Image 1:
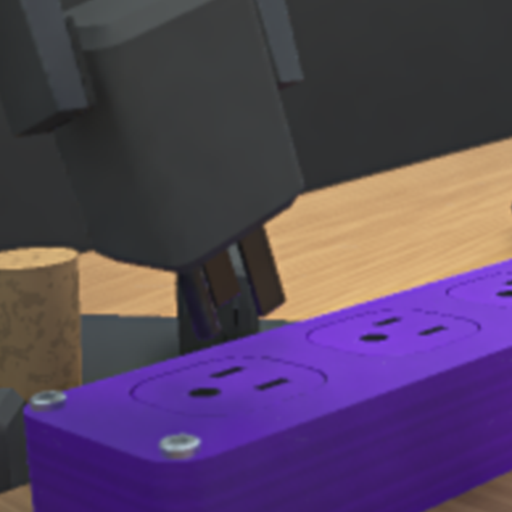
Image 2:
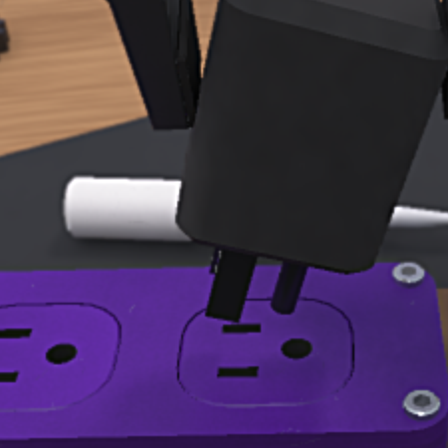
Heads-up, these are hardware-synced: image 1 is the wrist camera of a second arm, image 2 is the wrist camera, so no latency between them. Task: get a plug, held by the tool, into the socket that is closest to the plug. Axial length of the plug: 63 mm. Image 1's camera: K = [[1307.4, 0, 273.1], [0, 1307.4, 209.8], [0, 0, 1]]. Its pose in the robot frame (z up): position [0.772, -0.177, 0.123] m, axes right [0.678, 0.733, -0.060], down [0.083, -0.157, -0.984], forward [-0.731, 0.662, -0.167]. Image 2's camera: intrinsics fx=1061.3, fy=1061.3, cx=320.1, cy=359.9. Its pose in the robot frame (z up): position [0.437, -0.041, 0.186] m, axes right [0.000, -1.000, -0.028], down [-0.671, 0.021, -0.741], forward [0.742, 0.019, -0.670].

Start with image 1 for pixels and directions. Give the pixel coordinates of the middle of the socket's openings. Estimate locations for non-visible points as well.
[228, 384]
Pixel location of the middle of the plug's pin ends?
[231, 318]
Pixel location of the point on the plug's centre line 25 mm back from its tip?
[193, 198]
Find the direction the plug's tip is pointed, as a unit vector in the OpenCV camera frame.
[0.26, 0.90, 0.36]
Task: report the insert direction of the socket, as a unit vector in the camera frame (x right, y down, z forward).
[0.06, 0.98, 0.17]
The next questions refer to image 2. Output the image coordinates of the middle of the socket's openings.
[266, 349]
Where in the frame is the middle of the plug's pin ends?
[250, 302]
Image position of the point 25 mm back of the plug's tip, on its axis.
[283, 190]
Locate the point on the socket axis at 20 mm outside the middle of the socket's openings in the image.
[259, 266]
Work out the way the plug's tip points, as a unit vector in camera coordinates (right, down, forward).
[-0.26, 0.72, 0.64]
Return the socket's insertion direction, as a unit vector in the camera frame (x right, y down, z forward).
[0.03, 0.74, 0.67]
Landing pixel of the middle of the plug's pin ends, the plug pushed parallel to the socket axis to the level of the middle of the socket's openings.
[255, 351]
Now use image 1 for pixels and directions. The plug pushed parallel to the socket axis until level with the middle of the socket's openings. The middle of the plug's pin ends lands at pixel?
[235, 381]
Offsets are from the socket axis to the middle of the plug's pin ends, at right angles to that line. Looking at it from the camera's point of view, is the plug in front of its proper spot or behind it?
behind
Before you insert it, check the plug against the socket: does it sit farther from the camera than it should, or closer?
Farther
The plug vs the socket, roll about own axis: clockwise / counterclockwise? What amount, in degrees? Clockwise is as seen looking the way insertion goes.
1° counterclockwise
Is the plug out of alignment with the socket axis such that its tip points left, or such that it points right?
right
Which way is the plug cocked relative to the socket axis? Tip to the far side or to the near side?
far side
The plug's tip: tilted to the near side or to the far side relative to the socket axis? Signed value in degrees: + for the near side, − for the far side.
-11
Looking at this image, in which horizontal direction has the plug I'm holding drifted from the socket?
To the right.
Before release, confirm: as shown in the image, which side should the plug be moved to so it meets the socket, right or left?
Left
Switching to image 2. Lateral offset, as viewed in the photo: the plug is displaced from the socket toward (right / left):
Left
